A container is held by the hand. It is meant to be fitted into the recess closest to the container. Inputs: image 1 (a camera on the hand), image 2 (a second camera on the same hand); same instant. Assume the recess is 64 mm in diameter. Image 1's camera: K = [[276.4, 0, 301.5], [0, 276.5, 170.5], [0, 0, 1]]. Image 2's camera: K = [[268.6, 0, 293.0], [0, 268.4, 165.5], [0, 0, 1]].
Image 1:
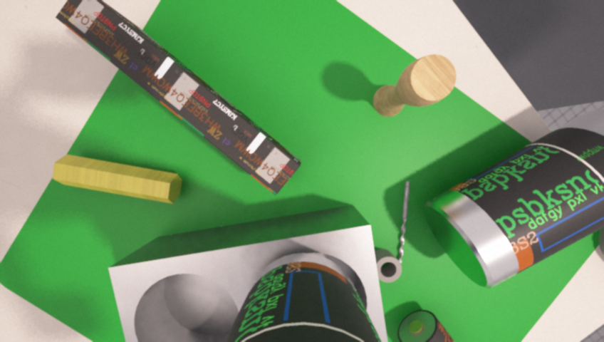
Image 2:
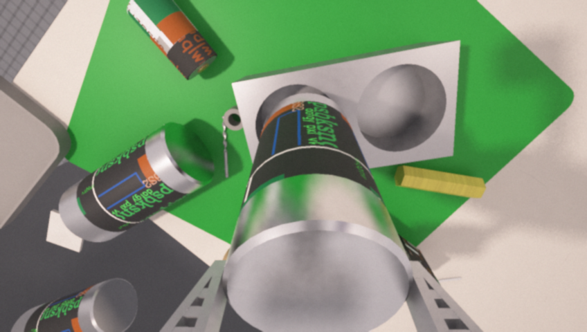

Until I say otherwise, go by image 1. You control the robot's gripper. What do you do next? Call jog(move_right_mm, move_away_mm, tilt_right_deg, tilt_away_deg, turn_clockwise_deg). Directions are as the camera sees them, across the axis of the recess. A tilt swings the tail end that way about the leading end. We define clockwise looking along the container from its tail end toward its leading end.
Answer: jog(6.0, 3.2, 0, 7, 0)
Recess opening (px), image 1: (313, 304)
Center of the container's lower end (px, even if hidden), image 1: (303, 308)
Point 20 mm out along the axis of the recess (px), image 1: (315, 326)
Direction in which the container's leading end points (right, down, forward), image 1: [0.01, 0.04, 1.00]
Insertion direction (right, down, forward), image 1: [0.00, -0.09, 1.00]
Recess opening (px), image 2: (297, 128)
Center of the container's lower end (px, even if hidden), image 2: (306, 135)
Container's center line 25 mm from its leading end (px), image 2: (307, 151)
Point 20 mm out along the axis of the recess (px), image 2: (297, 136)
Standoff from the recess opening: 8.7 mm
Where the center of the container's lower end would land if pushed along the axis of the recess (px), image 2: (305, 131)
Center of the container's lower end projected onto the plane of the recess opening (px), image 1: (303, 300)

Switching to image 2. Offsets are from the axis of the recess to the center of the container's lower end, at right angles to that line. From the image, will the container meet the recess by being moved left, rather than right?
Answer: Yes

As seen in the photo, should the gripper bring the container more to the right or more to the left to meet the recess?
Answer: It should bring it more to the left.
